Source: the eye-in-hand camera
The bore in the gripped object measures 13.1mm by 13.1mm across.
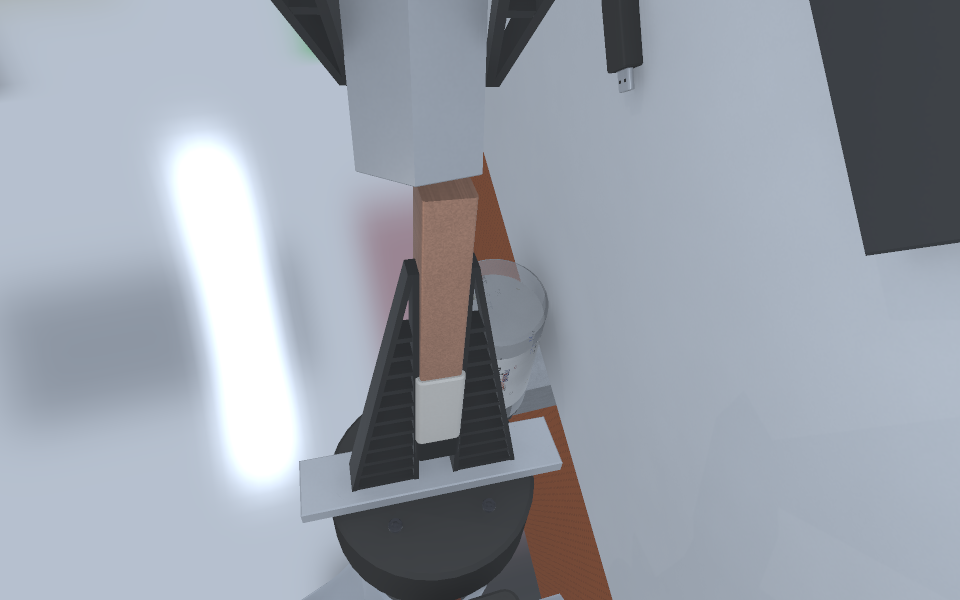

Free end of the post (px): (445, 184)
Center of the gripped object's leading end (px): (422, 160)
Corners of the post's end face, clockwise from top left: (412, 171), (465, 167), (479, 197), (422, 202)
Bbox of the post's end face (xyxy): [412, 167, 479, 202]
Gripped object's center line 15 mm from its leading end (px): (420, 88)
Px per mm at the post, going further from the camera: 2.4
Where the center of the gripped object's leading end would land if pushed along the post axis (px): (422, 185)

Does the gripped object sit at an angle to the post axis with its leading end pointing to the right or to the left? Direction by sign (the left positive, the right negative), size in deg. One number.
-2.5

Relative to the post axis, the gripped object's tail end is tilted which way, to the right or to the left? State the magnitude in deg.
2.5 degrees left

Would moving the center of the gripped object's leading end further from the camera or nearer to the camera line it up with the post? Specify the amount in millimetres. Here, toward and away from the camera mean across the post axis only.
1.1 mm further

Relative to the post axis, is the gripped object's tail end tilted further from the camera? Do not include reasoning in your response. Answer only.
Yes

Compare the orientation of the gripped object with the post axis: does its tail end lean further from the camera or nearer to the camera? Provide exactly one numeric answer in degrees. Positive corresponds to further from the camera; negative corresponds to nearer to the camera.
10.3

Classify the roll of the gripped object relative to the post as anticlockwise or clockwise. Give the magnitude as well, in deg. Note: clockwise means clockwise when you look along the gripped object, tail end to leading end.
15.8 degrees clockwise
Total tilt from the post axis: 10.6 degrees
